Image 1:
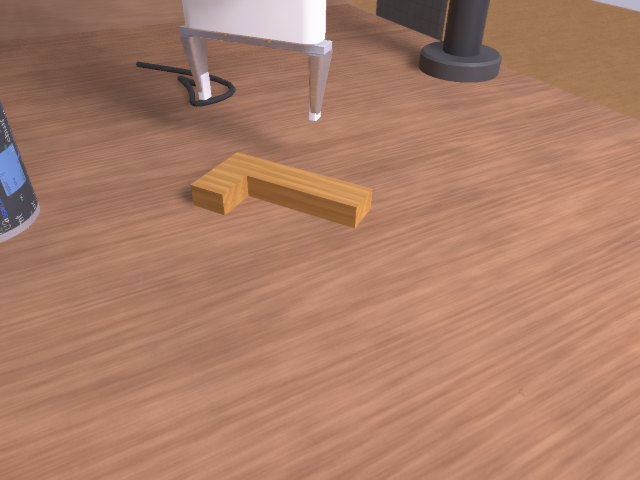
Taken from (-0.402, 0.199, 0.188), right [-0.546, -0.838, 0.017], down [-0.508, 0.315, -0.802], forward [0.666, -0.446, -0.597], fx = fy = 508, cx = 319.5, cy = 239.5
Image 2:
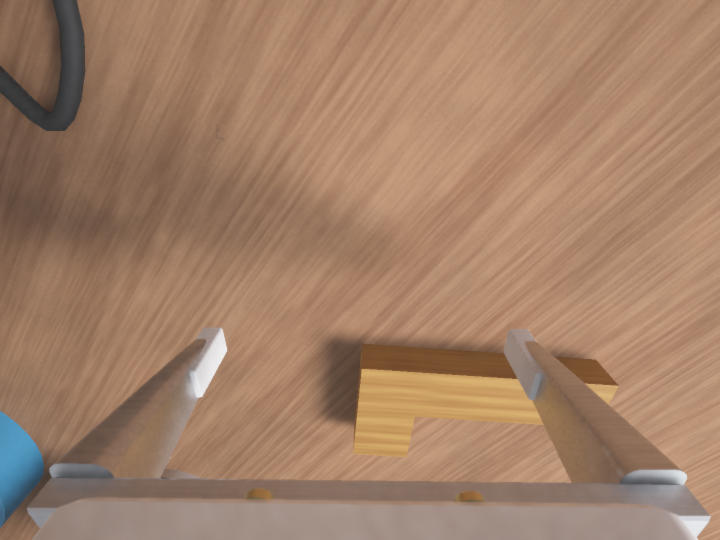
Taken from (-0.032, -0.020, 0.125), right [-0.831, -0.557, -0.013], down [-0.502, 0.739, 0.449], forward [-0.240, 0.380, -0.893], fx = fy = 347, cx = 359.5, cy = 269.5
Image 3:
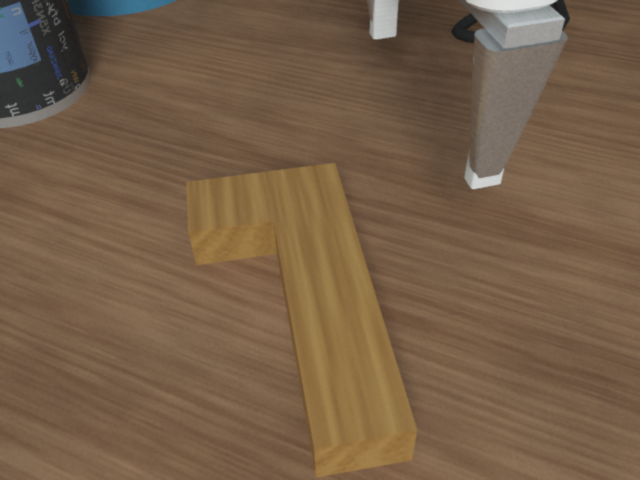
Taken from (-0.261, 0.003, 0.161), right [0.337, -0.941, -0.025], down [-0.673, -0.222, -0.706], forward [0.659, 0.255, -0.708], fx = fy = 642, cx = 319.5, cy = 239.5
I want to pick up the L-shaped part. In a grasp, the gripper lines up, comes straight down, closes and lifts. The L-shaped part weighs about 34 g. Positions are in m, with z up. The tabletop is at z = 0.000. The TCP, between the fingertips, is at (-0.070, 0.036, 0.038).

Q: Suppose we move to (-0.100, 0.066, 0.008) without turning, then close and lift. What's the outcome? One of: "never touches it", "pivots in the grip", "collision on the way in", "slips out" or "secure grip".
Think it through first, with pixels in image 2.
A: Open fingertips: (284, 372) and (480, 374)
Their height above the table: 0.008 m
Way in: a finger hits the L-shaped part at (487, 394).
Answer: collision on the way in

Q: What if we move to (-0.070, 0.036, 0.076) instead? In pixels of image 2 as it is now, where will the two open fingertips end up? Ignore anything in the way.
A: (163, 446) and (567, 450)

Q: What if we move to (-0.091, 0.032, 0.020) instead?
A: (299, 327) and (536, 329)
